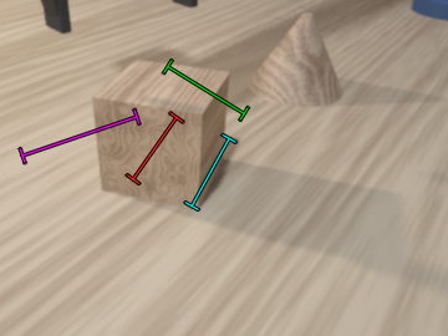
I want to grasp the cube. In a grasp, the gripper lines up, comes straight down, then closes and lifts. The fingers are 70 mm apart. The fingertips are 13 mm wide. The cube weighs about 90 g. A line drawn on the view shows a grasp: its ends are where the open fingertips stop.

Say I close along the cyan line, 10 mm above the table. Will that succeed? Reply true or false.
true
